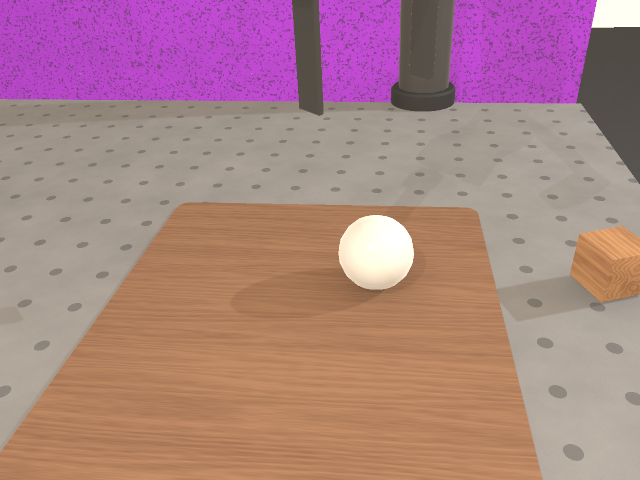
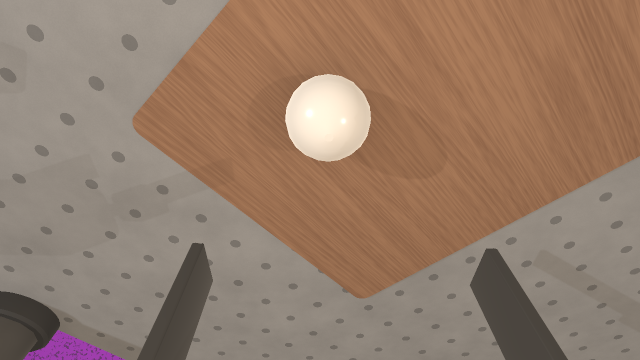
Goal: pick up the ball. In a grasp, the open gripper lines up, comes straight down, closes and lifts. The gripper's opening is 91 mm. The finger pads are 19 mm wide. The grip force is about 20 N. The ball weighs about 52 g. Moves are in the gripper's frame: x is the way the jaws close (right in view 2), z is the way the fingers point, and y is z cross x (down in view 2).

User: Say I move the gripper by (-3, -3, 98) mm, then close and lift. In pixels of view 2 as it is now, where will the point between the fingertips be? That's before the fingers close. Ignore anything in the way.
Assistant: (328, 132)

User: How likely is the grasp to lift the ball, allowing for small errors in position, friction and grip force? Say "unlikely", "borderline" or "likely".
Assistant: unlikely

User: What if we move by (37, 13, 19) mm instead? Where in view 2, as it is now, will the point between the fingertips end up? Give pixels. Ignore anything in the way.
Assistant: (426, 251)

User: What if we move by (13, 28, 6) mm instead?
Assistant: (368, 300)
